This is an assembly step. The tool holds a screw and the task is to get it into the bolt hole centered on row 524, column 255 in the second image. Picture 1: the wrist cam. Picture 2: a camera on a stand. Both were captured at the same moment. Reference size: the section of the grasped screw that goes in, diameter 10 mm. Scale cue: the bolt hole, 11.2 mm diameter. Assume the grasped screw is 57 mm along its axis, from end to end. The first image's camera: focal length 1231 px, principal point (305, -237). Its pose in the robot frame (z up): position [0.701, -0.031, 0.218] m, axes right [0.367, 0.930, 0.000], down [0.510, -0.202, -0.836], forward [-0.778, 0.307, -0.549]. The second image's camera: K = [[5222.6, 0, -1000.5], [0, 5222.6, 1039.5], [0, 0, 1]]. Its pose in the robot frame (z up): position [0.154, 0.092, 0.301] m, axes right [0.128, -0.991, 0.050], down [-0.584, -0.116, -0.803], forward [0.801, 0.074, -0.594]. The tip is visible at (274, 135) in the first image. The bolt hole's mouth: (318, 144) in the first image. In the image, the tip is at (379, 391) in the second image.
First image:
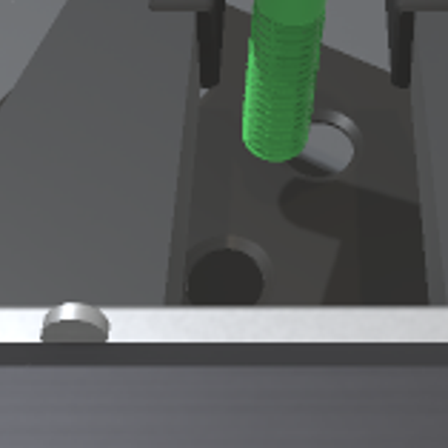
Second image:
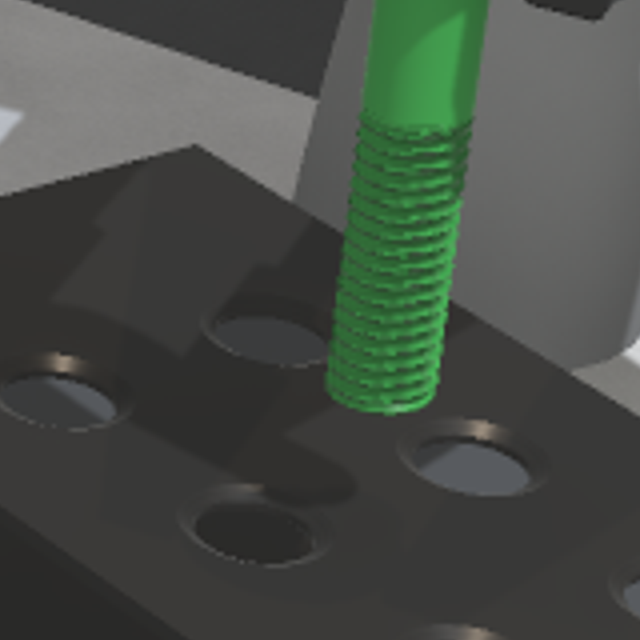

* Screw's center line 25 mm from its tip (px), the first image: (288, 14)
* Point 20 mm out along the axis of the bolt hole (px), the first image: (319, 55)
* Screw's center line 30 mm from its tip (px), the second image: (420, 84)
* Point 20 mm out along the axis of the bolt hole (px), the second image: (298, 331)
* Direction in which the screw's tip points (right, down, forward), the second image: [0.03, 0.83, 0.56]
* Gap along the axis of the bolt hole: 12.0 mm
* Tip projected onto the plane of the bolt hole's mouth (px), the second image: (352, 505)
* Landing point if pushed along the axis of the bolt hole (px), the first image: (275, 188)

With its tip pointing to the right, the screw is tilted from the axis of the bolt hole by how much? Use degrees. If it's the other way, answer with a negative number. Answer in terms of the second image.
5.0

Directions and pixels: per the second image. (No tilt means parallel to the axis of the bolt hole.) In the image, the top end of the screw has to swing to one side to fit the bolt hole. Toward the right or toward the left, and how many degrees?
Toward the right, 5.0°

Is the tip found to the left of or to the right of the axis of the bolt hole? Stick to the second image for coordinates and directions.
Right

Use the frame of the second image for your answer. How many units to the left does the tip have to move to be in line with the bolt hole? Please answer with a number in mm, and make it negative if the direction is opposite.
8.1

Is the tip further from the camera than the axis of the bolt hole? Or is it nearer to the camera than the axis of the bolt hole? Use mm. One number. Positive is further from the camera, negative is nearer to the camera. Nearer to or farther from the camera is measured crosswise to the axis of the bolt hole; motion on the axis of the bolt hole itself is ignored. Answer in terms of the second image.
6.9

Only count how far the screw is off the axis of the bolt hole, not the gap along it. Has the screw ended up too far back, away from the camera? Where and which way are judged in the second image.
Yes

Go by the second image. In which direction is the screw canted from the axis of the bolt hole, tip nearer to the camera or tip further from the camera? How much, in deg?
Nearer, 1.3 deg
